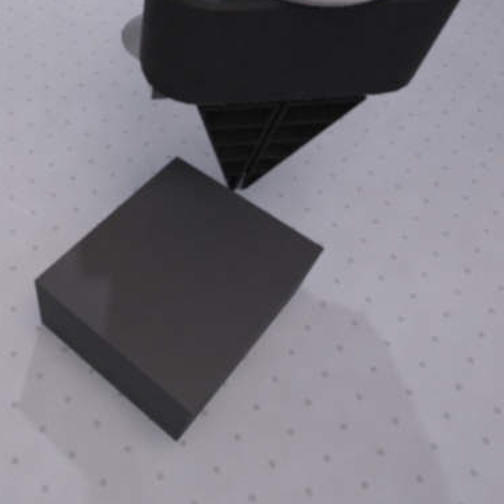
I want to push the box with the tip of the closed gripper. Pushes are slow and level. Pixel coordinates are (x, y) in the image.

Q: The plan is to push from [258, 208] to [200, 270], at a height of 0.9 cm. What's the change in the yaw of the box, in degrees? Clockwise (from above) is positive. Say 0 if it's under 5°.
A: 0
